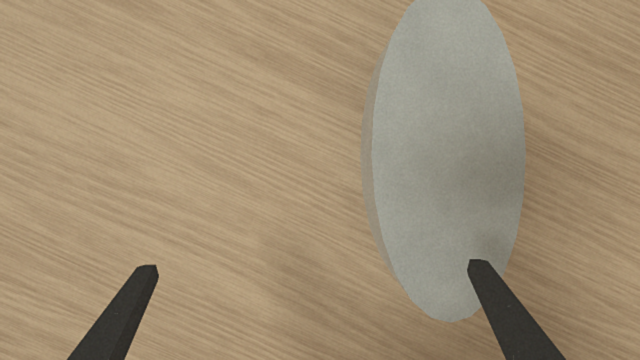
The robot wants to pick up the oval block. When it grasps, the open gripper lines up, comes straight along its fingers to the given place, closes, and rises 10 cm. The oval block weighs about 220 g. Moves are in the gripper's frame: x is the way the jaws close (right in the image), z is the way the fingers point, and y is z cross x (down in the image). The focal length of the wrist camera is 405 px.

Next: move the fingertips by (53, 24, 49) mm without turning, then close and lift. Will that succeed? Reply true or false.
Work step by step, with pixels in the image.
Open fingertips: (329, 228) and (541, 225)
Their height above the table: 25 mm
Way in: clear.
The fingers overlap it by 17 mm from their tips.
Width at the pads: 54 mm
Once gripped, the pads press on it about 10° from head-on.
Weight: about 220 g
Center of mass: (434, 156)
The pads can hold that.
Answer: true
